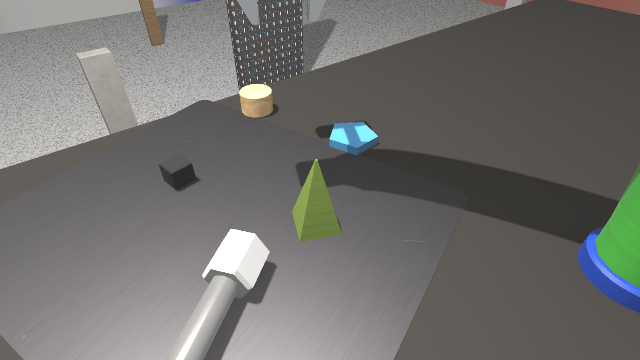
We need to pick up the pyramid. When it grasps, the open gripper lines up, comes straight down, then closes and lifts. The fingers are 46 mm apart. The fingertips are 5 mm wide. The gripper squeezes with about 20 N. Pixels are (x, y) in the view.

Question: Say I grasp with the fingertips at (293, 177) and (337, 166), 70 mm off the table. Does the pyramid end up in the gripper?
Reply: Yes.
